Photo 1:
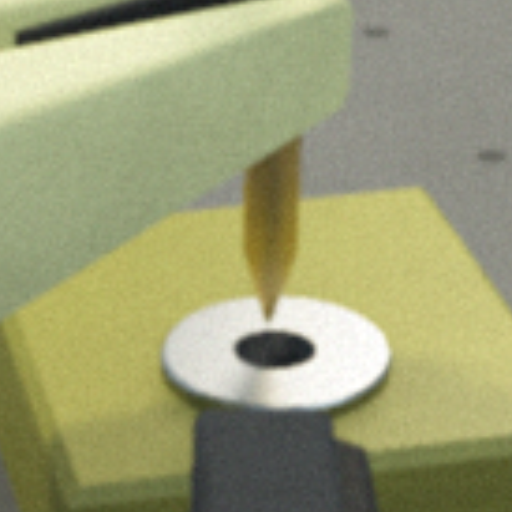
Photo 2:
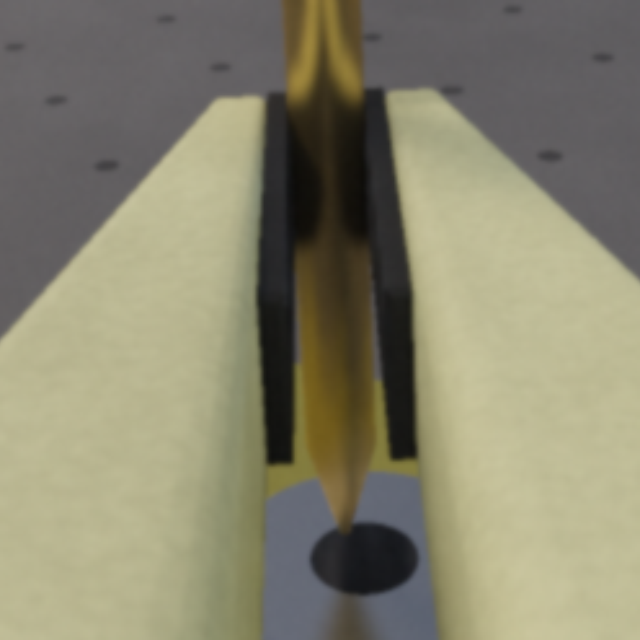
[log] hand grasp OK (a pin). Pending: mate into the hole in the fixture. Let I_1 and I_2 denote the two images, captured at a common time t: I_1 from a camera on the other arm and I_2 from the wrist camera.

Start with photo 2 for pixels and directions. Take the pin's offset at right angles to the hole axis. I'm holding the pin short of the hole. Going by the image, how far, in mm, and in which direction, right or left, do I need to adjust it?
1 mm, right
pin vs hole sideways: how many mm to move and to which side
1 mm, right
